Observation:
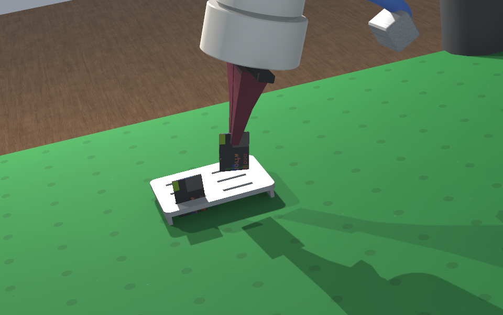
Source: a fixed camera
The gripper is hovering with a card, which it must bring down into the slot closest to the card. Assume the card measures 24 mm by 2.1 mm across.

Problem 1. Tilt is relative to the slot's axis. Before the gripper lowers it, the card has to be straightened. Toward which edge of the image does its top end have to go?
Left
